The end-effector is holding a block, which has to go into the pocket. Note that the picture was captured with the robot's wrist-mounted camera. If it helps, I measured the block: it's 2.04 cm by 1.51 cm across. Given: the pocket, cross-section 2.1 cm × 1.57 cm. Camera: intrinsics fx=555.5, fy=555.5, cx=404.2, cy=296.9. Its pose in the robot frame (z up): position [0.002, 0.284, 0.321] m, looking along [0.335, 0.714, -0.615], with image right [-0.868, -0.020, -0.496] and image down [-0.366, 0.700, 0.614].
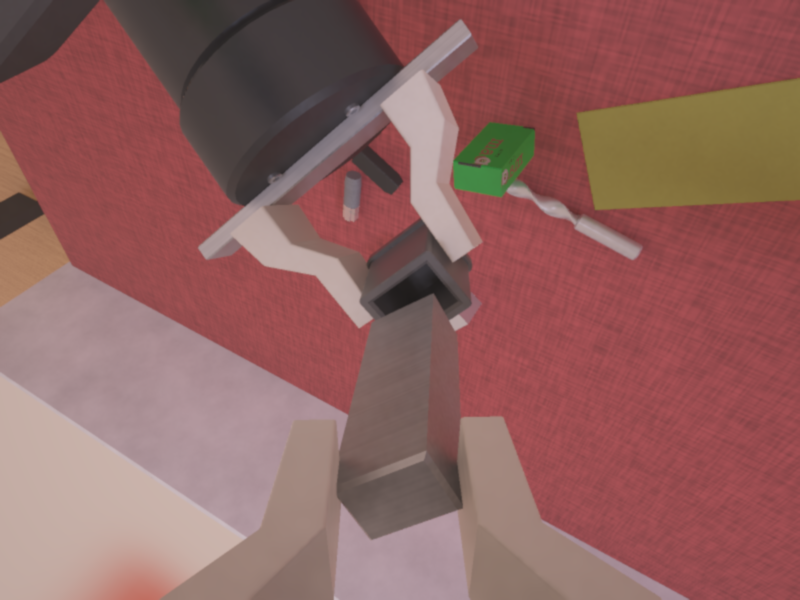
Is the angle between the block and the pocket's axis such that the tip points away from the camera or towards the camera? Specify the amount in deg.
0°
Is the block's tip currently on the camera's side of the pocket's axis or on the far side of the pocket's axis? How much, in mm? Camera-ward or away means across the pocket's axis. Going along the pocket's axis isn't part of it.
Far side, 3.7 mm
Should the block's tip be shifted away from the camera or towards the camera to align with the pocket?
Towards
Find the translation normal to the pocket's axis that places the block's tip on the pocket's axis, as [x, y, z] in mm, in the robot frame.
[1.0, -3.5, -0.9]
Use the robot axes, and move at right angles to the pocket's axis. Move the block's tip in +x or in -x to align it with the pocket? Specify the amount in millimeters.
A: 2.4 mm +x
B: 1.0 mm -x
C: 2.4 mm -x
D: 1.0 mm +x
D
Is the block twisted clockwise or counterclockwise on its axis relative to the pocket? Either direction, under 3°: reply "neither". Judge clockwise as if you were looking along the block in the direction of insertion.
Clockwise
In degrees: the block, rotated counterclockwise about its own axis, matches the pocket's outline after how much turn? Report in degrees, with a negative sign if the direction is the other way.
10
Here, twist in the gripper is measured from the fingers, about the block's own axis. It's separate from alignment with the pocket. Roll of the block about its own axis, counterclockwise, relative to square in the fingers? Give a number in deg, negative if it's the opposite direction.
29
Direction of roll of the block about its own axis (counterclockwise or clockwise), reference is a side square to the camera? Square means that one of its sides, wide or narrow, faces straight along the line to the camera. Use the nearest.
Counterclockwise
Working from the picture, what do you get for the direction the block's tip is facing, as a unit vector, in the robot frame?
[0.40, 0.34, -0.85]
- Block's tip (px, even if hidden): [414, 327]
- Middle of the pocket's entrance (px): [415, 303]
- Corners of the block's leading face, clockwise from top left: [376, 322], [432, 296], [452, 332], [398, 356]
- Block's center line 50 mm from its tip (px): [403, 439]
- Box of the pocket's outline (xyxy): [372, 264, 458, 338]
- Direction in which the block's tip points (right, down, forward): [0.07, -0.43, 0.90]
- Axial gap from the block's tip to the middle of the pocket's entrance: 8.6 mm
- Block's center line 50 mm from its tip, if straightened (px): [403, 439]
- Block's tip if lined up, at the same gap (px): [413, 315]
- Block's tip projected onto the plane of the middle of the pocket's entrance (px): [416, 313]
